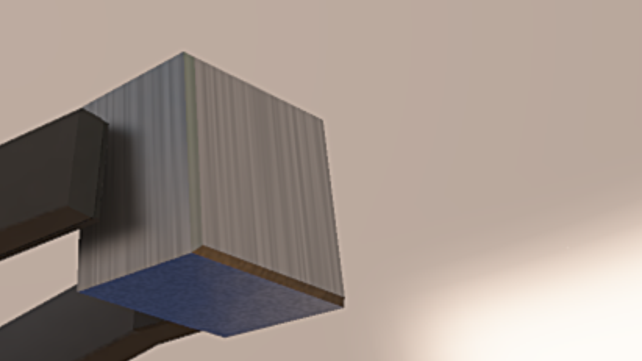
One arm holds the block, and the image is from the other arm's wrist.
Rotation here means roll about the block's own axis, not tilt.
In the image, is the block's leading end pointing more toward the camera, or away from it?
toward
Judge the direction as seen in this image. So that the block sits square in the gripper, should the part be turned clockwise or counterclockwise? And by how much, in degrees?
clockwise, 5.6°
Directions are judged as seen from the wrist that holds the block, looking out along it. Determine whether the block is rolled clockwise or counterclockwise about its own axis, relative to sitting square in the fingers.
clockwise
